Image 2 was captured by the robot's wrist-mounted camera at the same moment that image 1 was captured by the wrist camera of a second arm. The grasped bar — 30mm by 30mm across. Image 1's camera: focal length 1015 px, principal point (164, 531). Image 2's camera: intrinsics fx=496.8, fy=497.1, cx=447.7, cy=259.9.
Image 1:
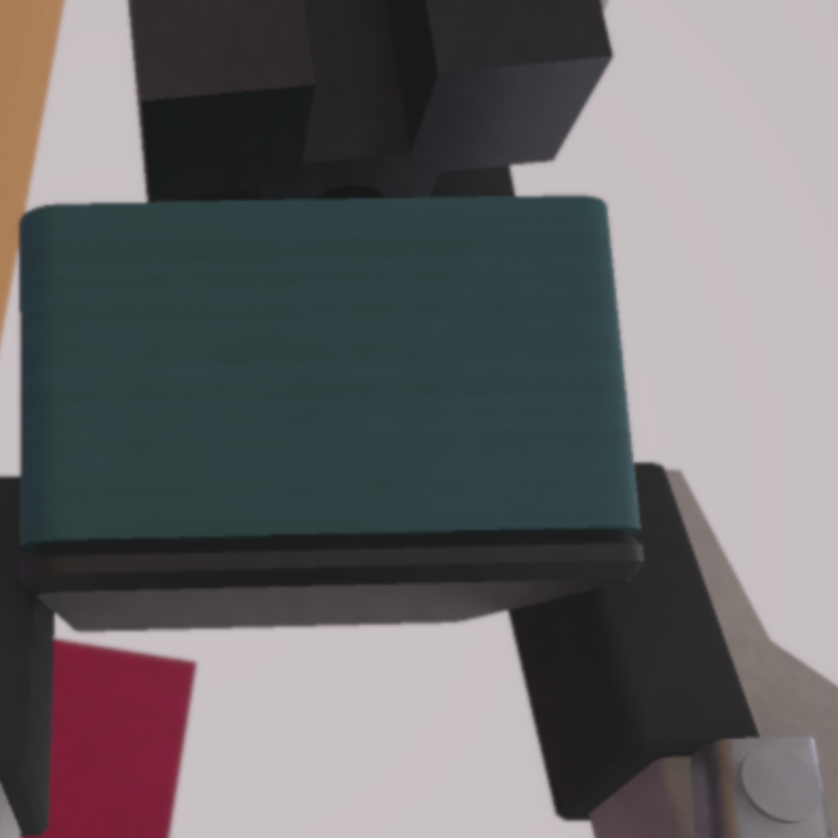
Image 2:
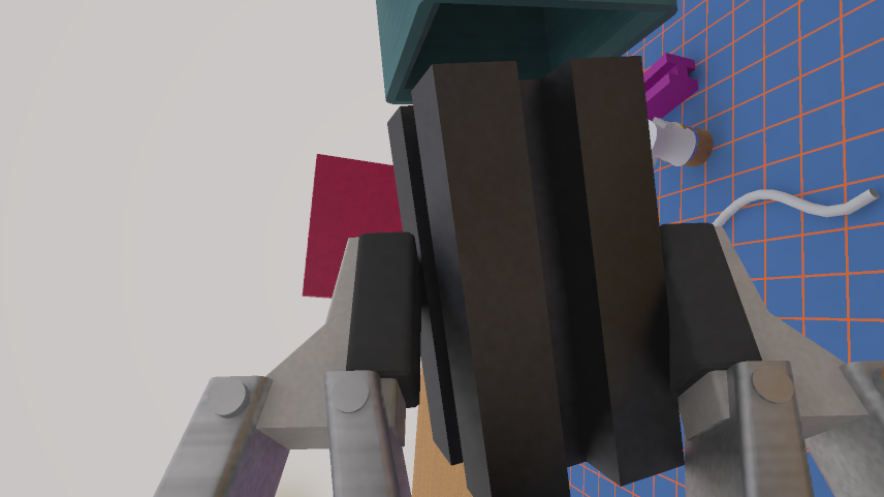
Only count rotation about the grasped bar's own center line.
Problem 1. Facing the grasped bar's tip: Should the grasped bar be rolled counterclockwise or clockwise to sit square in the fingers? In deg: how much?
clockwise, 19°

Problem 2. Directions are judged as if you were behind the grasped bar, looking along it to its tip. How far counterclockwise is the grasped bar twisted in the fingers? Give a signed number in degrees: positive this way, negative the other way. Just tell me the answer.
-19

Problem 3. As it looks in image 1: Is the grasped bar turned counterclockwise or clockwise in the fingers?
counterclockwise

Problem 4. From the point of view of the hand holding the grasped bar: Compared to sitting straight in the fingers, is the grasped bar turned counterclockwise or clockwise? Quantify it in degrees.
clockwise, 19°
